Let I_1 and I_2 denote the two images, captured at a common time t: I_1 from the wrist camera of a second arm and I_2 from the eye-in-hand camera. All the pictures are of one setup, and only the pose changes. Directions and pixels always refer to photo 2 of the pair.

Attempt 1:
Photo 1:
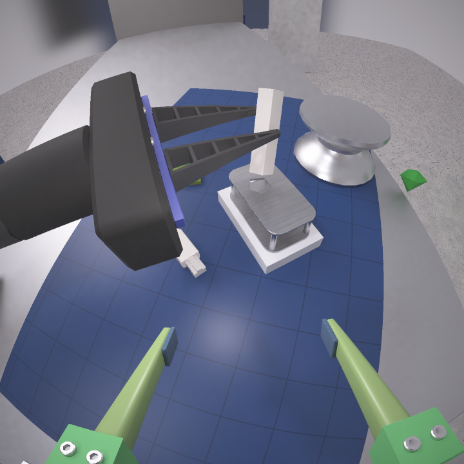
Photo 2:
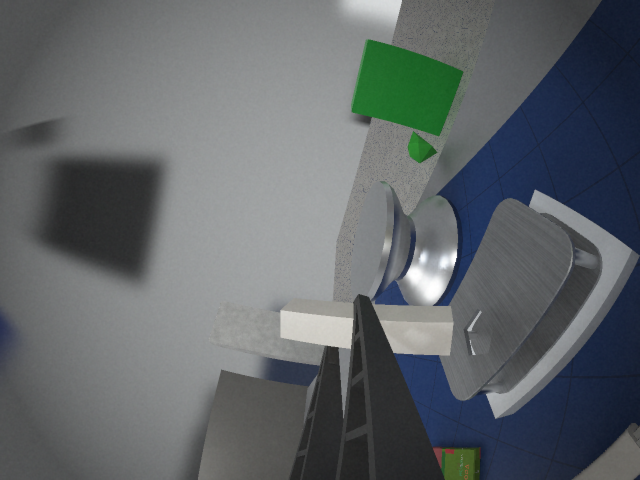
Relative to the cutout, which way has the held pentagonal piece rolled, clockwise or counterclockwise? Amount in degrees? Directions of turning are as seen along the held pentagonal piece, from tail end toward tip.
6° clockwise
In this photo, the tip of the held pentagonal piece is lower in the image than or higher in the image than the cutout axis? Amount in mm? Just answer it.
0.1 mm higher
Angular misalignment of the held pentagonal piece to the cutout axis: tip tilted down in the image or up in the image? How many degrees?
1° up
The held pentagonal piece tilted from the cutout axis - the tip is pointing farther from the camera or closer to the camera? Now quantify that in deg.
28° closer
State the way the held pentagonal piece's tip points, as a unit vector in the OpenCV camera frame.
[0.92, -0.01, -0.39]

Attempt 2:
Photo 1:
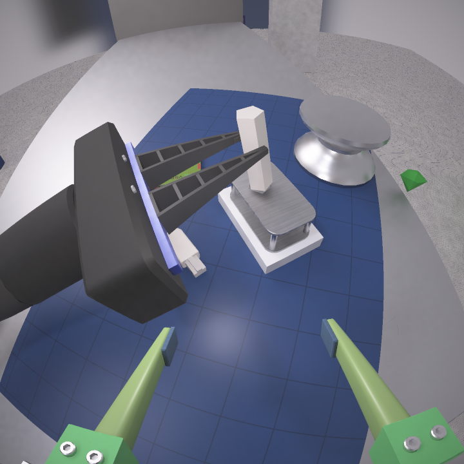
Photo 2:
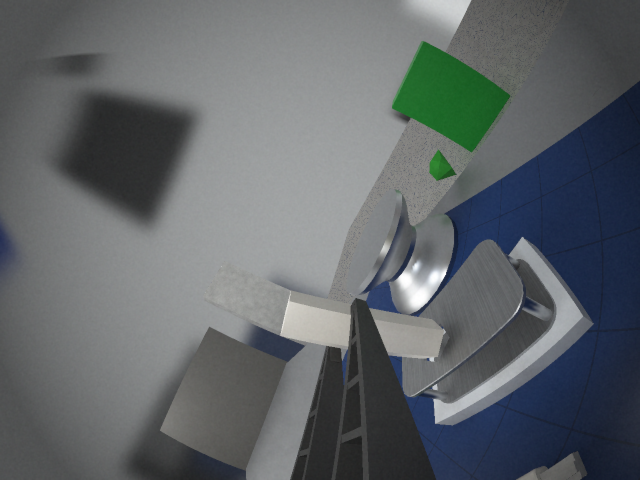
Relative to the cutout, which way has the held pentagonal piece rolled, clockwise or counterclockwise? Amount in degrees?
8° counterclockwise
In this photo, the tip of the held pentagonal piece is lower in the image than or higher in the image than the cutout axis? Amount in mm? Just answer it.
1.1 mm higher
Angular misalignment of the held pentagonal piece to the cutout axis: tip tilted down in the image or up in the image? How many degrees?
9° up
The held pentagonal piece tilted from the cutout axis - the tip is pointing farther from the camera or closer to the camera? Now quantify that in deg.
2° farther
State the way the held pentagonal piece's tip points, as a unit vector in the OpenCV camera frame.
[0.96, 0.25, 0.09]

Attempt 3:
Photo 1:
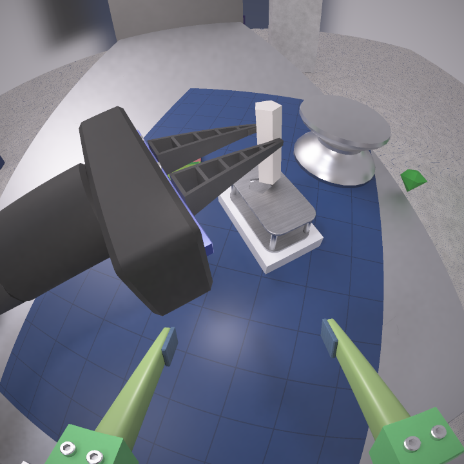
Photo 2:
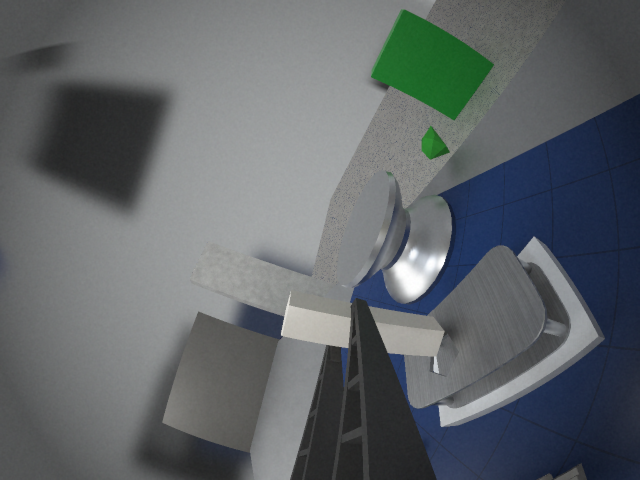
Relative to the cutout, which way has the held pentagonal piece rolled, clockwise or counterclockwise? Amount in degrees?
5° counterclockwise
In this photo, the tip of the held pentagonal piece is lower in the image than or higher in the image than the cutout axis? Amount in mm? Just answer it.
7.2 mm higher
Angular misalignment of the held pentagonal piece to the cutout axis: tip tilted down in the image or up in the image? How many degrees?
4° up
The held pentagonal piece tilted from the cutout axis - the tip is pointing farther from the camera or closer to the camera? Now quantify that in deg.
3° closer
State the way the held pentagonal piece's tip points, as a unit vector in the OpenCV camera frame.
[0.96, 0.24, 0.11]

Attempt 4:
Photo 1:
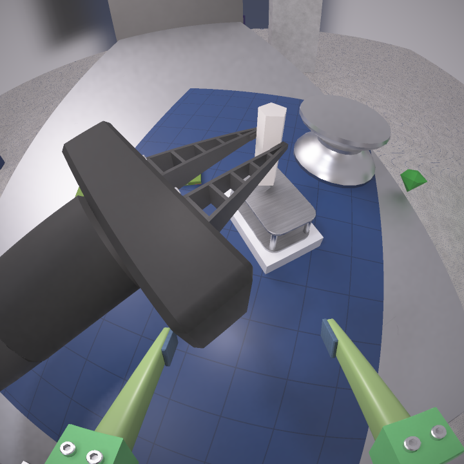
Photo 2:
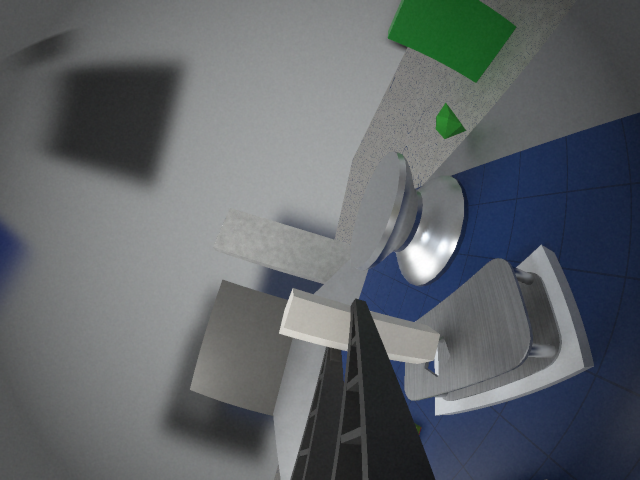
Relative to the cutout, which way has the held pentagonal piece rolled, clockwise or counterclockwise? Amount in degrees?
28° counterclockwise
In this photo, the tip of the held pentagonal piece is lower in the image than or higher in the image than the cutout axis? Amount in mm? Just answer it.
4.6 mm higher
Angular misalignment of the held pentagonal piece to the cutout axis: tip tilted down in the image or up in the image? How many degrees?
1° down
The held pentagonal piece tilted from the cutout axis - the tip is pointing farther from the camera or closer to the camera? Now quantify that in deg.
3° farther
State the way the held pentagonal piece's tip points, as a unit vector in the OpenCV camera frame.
[0.94, 0.33, 0.13]
